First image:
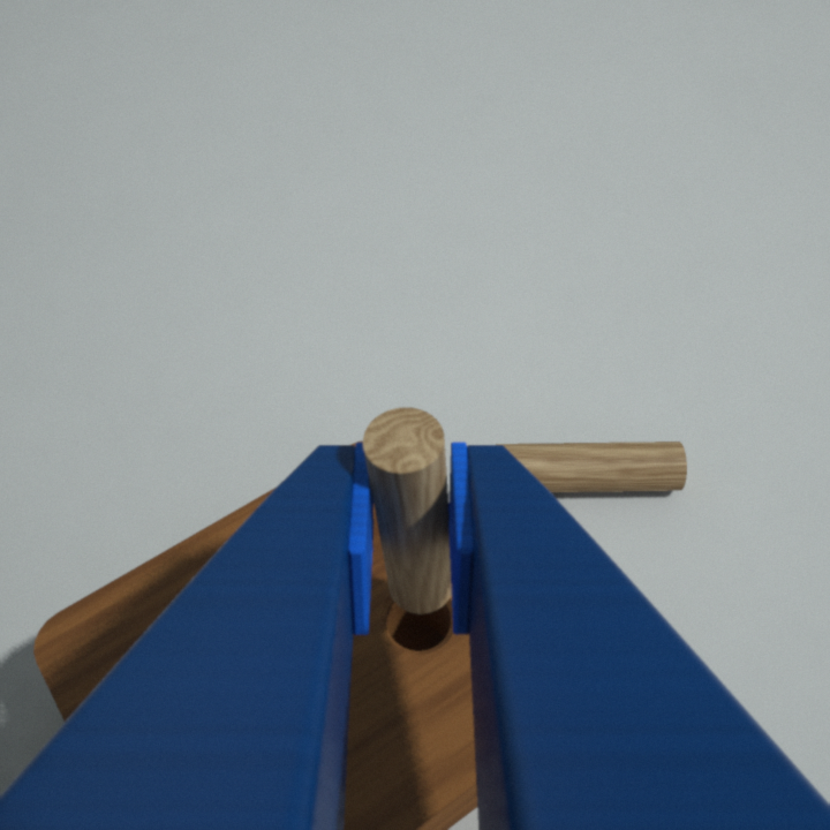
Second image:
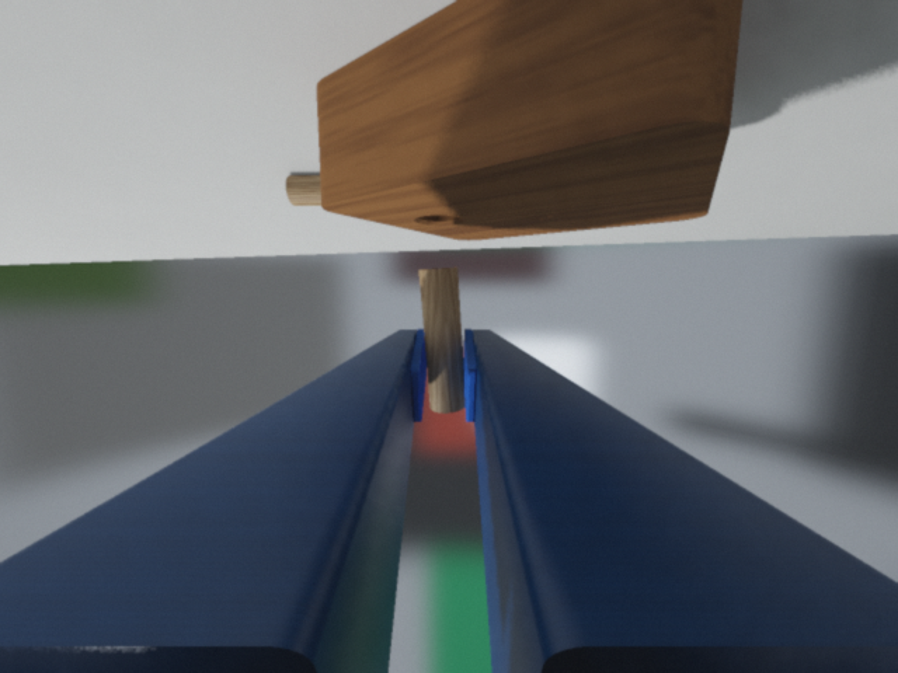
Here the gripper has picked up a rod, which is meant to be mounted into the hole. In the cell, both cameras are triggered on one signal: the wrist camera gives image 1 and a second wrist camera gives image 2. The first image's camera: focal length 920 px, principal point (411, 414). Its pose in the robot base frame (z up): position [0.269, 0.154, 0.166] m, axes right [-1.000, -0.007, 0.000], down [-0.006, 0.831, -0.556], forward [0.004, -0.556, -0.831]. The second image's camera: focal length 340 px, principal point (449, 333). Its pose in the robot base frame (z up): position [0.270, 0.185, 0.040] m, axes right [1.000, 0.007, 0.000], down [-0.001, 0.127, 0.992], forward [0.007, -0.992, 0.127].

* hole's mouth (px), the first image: (418, 617)
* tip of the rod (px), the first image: (421, 583)
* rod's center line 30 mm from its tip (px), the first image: (407, 473)
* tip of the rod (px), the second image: (438, 268)
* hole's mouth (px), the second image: (439, 220)
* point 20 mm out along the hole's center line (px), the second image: (439, 301)
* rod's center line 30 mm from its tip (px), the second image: (446, 380)
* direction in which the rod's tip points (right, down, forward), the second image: [-0.07, -0.98, -0.20]
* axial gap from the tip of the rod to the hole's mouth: 11.6 mm
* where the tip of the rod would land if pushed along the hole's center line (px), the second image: (438, 221)
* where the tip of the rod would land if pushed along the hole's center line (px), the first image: (420, 612)
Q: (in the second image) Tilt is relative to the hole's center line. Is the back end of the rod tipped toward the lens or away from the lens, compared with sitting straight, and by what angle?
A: Away from the lens, 4°
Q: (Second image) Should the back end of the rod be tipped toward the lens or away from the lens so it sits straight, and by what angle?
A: Toward the lens, 4°
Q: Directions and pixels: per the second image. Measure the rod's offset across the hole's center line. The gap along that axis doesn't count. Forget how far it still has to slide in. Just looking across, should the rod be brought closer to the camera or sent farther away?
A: closer
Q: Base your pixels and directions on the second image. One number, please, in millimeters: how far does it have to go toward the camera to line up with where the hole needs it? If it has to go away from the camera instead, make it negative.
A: +0.9 mm
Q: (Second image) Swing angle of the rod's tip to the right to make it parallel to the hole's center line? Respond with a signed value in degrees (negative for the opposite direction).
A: 4
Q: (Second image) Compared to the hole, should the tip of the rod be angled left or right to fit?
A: Right.
